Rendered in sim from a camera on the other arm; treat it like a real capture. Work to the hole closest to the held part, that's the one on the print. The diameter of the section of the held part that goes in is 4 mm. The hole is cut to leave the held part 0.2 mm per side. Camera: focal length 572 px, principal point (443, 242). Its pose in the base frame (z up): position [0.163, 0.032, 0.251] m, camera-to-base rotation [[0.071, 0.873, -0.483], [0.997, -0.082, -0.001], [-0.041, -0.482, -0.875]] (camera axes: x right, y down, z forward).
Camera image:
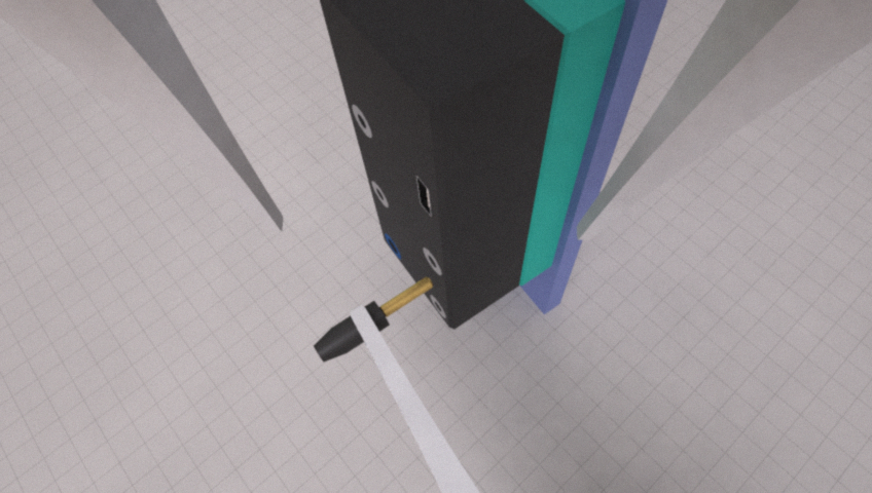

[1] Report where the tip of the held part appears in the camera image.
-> (430, 281)
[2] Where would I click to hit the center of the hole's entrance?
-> (432, 261)
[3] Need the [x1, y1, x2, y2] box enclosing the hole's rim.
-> [428, 255, 436, 267]
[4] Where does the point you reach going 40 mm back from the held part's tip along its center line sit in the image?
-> (318, 353)
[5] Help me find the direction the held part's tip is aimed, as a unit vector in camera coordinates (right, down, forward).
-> [0.82, -0.52, 0.23]
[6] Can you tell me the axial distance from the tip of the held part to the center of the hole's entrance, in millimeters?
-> 3.4 mm
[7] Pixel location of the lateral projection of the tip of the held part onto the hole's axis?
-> (423, 267)
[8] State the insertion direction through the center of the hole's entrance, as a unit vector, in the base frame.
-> [-0.51, 0.86, 0.00]
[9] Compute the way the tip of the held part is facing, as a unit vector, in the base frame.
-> [-0.51, 0.86, 0.02]
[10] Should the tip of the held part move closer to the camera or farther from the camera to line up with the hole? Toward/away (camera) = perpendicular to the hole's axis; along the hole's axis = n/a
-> closer
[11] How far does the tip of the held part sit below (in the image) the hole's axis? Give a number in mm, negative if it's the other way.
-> 4.9
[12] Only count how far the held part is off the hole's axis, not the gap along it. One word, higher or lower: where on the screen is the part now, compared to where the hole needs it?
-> lower
